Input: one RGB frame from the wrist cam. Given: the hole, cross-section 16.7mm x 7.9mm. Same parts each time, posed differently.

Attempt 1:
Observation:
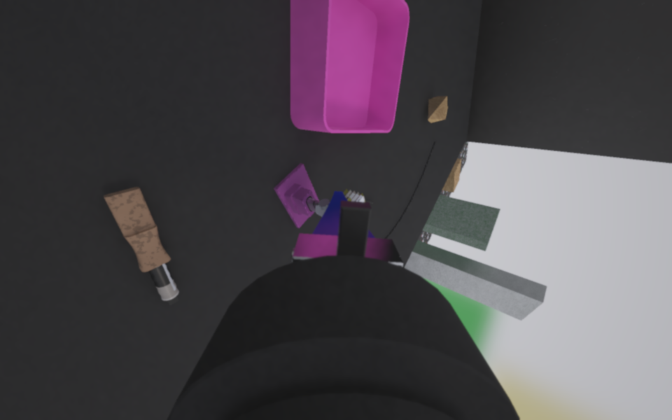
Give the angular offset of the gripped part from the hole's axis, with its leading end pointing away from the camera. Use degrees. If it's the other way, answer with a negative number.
0

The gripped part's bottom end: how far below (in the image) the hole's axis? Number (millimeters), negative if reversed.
0

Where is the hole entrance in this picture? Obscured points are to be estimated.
(310, 204)

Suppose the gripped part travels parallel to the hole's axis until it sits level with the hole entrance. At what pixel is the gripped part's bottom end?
(310, 204)

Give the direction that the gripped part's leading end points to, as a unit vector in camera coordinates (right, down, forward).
[-0.78, -0.28, 0.56]

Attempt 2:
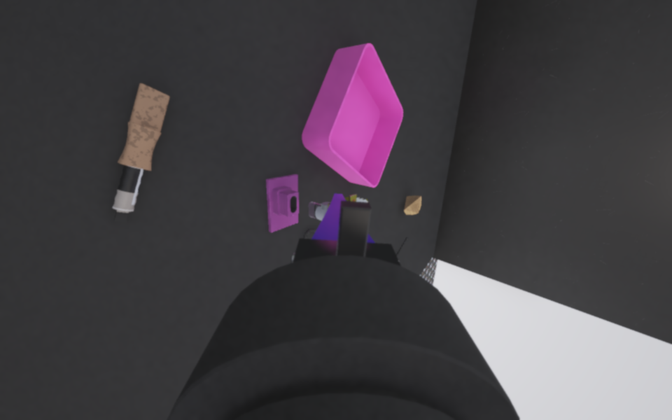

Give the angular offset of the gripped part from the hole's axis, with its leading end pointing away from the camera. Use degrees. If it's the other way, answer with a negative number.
2

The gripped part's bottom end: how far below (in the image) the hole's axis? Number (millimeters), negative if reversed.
-1

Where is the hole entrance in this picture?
(293, 204)

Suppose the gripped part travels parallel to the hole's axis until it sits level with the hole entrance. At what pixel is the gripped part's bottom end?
(295, 203)

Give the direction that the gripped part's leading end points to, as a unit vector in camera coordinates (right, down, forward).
[-0.77, -0.21, 0.61]

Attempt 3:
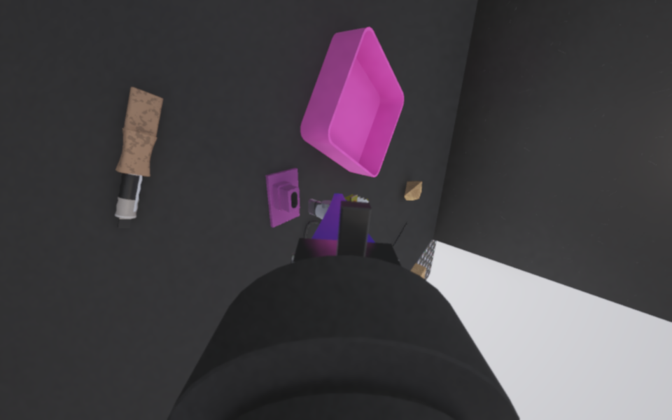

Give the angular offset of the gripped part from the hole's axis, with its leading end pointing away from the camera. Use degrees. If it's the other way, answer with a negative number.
0

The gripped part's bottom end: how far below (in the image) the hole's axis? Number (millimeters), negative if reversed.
0

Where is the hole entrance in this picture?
(294, 200)

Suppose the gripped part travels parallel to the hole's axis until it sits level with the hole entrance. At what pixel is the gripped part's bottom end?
(294, 200)

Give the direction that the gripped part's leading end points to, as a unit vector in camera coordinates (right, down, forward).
[-0.78, -0.28, 0.56]

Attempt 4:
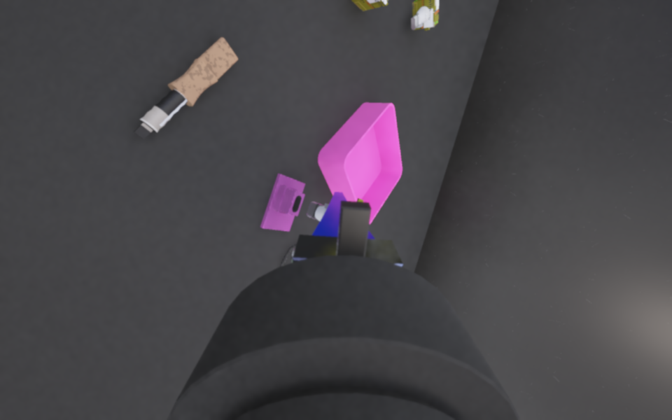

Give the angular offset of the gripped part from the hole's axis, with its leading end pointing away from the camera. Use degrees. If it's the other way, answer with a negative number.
0

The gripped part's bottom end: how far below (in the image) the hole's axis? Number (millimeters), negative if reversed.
0

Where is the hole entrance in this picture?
(296, 204)

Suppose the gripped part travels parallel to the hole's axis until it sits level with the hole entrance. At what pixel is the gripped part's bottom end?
(297, 203)

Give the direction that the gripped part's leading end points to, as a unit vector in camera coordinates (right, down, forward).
[-0.78, -0.28, 0.56]

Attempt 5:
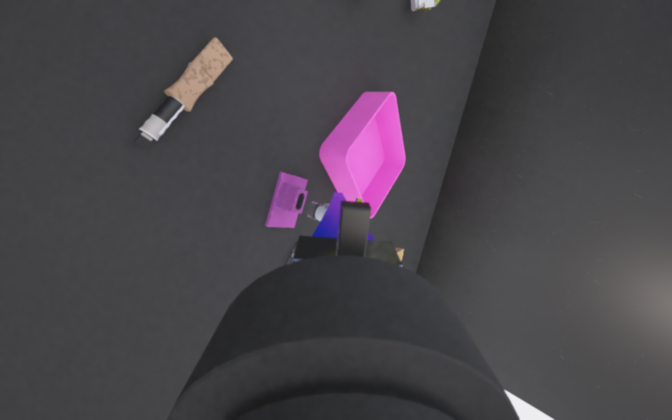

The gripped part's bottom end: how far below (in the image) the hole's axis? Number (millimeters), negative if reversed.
3

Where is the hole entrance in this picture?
(300, 201)

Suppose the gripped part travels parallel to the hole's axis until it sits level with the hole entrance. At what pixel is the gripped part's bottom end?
(297, 204)

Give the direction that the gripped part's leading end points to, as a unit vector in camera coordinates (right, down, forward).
[-0.78, -0.27, 0.57]

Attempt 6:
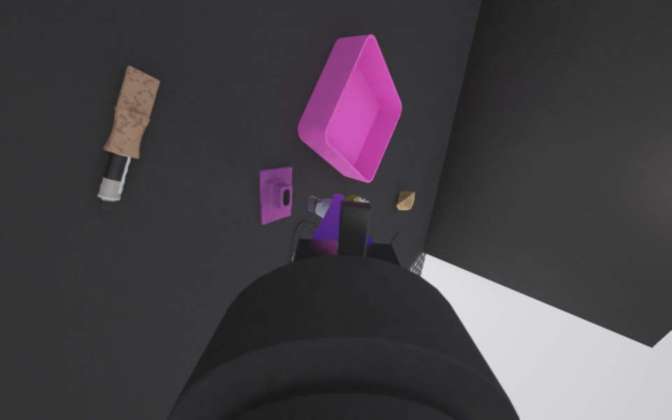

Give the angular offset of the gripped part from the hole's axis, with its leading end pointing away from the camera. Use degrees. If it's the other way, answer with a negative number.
-1

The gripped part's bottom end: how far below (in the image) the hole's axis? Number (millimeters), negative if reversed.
-4

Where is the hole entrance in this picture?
(286, 197)

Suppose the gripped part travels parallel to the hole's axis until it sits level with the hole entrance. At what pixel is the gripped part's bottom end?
(291, 195)

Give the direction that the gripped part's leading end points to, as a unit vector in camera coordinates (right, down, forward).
[-0.77, -0.35, 0.53]

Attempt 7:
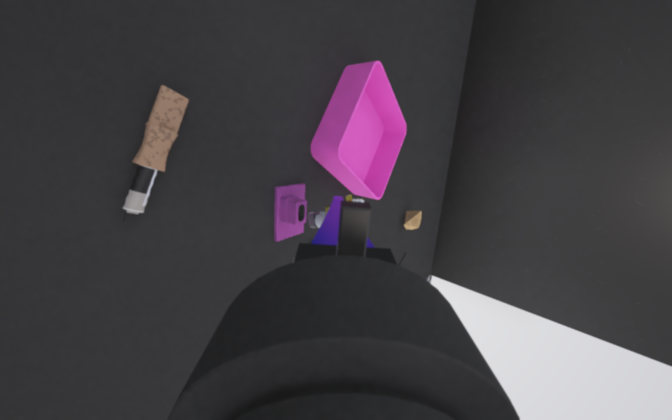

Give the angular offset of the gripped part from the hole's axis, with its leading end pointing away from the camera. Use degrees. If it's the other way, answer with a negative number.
6

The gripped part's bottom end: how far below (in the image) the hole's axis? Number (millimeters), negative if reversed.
3

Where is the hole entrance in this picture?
(301, 213)

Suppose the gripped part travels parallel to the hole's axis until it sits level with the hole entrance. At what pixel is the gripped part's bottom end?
(301, 216)

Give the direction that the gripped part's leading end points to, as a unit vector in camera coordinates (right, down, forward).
[-0.78, -0.01, 0.63]

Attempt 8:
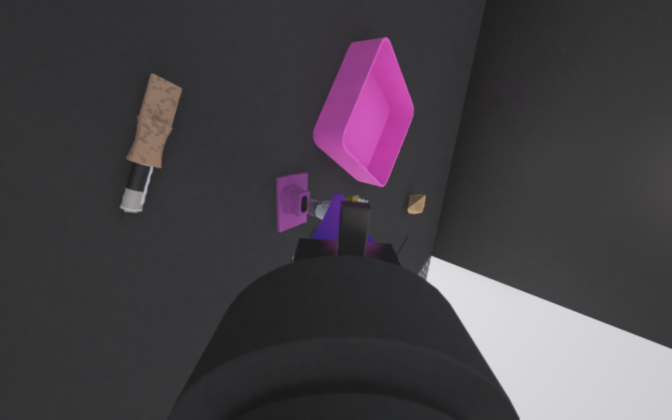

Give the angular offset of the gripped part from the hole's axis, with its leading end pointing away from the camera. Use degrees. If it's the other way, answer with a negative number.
0

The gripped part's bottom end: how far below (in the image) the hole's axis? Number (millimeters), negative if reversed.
0

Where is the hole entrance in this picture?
(304, 204)

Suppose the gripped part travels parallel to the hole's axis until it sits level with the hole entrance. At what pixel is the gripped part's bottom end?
(304, 204)

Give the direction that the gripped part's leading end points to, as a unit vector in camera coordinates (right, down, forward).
[-0.78, -0.28, 0.56]
